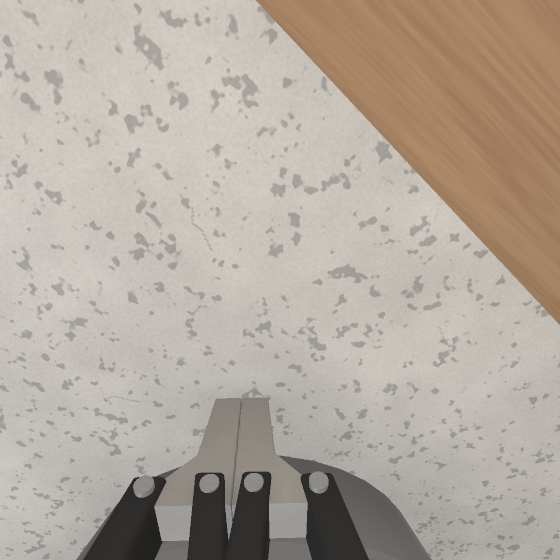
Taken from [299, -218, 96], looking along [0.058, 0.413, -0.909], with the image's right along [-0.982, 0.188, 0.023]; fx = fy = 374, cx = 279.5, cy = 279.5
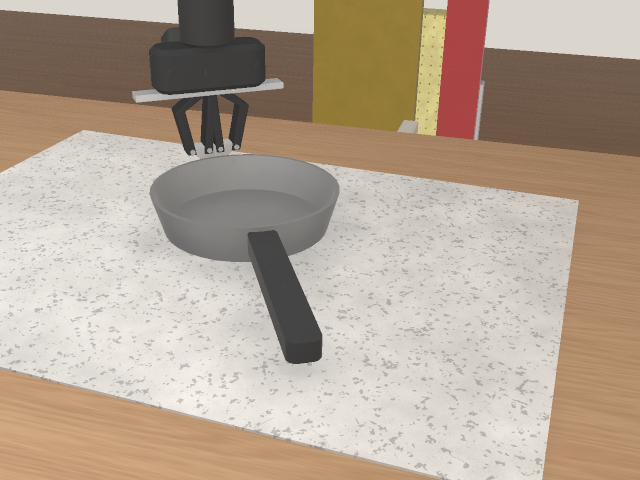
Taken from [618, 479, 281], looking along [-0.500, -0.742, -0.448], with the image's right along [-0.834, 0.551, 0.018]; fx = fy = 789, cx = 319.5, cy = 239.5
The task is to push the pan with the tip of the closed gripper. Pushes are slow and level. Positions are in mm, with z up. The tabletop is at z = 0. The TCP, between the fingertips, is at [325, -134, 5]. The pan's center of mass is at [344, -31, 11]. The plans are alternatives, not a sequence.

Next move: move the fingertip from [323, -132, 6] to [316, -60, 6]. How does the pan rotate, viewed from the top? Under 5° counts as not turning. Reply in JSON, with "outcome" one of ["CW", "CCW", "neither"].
{"outcome": "CW"}

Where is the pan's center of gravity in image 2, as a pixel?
[248, 218]

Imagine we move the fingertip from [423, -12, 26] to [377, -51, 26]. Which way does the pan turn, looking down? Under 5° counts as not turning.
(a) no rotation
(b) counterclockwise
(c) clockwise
c

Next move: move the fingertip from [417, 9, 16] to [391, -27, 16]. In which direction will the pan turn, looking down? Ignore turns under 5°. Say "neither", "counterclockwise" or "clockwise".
clockwise

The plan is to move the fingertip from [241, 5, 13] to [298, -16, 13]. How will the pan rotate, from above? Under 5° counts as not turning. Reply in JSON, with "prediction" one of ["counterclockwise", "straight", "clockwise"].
{"prediction": "straight"}

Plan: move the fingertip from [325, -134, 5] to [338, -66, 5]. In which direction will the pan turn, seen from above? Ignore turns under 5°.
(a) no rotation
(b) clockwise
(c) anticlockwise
a

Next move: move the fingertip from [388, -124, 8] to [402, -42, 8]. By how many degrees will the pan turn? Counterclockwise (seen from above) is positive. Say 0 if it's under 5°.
31

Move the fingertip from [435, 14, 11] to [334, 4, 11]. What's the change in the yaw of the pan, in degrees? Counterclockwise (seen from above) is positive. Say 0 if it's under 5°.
35

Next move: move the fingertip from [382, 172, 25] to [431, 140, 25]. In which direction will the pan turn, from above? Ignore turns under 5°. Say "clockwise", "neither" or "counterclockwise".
clockwise

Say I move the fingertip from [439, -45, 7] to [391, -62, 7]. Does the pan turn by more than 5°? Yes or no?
Yes
